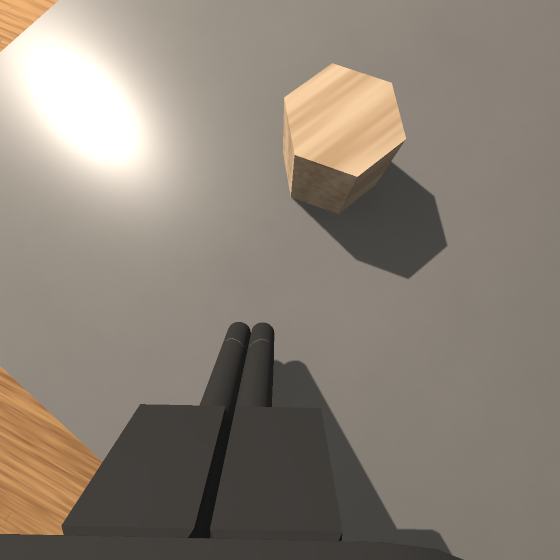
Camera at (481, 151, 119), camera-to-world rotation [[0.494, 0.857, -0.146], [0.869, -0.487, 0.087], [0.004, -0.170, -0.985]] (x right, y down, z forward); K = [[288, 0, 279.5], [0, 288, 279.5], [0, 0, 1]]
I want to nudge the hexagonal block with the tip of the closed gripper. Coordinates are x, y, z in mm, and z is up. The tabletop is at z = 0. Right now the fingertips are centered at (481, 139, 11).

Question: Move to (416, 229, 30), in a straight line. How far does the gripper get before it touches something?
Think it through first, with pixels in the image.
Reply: Path of the gripper's tip: (251, 345) to (377, 63)
Height above the table: 11 mm to 30 mm
After 57 mm, a finger hits the hexagonal block at (332, 176).
Answer: About 57 mm
